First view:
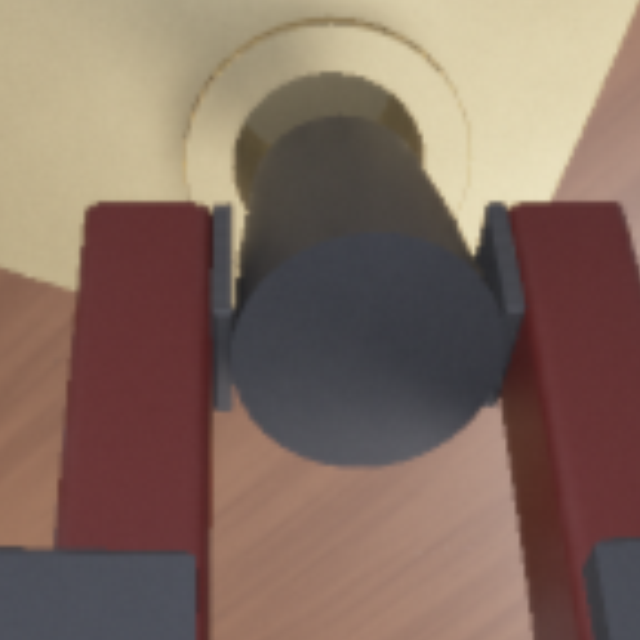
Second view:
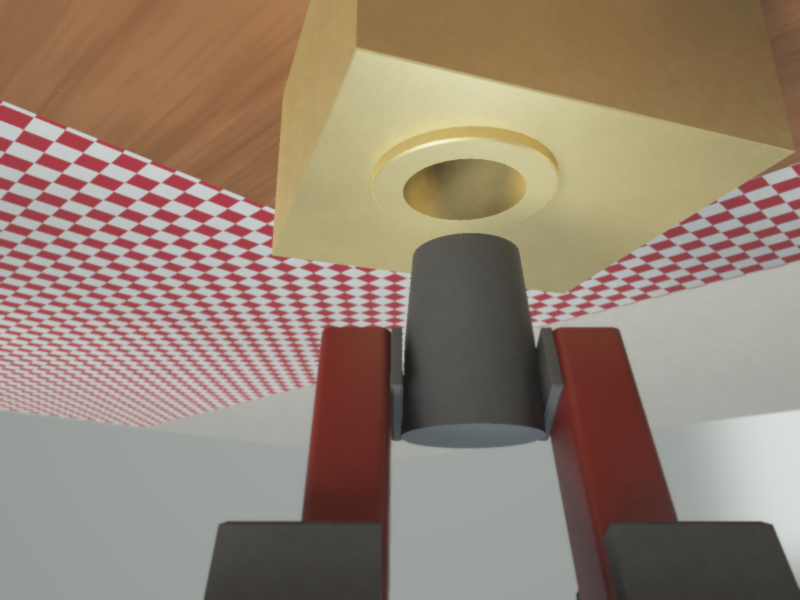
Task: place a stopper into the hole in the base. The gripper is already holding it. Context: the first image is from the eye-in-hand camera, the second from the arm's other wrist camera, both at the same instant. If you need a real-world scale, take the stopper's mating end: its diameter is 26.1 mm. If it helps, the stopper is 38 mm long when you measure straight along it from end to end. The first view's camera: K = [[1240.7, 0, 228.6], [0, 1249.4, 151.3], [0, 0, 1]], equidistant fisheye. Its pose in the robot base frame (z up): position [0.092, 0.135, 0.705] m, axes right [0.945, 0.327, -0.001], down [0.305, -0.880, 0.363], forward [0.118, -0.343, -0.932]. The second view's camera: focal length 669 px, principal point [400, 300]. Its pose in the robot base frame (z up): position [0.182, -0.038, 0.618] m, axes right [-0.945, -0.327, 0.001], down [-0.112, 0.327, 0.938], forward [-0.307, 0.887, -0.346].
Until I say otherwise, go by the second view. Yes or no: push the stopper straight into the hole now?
No. Shift the stopper 1 mm nearer to the camera. Then push it straight in.

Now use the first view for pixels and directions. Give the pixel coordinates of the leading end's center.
[338, 198]

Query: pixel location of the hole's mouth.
[329, 164]

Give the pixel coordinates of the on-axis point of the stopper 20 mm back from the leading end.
[352, 272]

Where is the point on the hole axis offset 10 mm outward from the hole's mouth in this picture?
[334, 193]

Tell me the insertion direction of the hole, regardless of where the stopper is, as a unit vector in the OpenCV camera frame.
[0.00, -0.36, 0.93]

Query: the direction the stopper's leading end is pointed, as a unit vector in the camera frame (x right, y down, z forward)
[0.00, -0.38, 0.93]

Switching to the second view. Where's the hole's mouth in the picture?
[464, 192]

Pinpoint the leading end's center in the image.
[465, 257]

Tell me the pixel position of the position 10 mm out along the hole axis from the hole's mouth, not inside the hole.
[465, 233]

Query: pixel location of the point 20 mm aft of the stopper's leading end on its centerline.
[469, 347]

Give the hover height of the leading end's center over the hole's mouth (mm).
15 mm

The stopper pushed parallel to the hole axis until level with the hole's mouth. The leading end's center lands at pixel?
[463, 195]

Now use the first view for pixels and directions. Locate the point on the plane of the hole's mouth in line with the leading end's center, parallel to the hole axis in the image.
[330, 155]

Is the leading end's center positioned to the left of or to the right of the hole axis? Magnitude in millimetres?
0 mm
